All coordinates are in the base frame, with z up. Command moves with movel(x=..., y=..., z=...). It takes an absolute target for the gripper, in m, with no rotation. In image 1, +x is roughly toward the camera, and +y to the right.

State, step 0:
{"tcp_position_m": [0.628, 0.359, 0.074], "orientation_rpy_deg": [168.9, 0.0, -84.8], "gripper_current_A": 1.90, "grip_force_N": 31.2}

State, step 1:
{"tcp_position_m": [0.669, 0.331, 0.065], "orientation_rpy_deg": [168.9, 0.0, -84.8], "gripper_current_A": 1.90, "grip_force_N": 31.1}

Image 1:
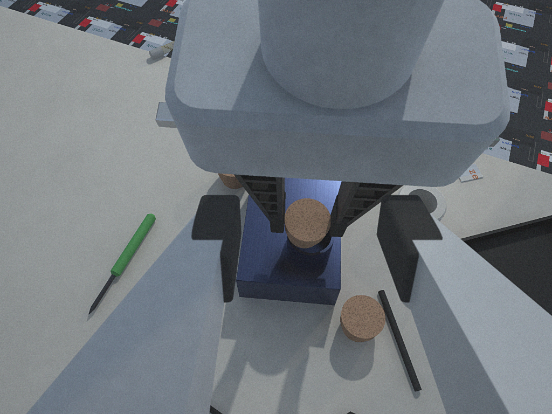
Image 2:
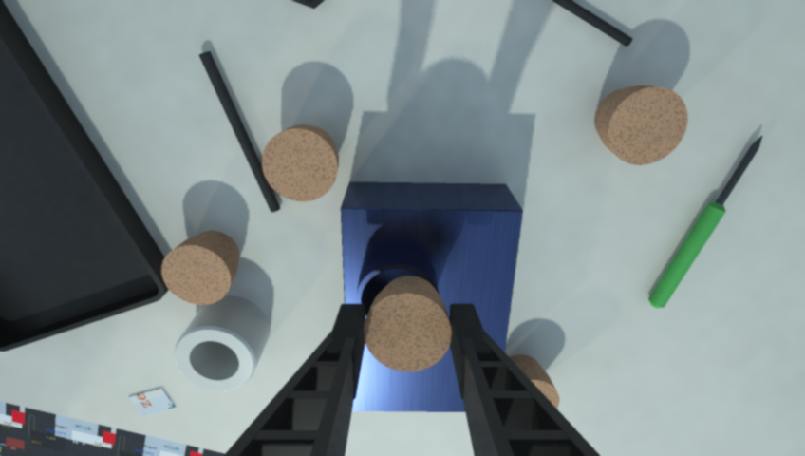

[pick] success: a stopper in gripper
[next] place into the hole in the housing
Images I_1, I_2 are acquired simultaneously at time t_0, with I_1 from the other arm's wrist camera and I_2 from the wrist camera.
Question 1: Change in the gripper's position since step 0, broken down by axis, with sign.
[0.041, -0.028, -0.009]

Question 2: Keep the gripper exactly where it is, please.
movel(x=0.669, y=0.331, z=0.065)
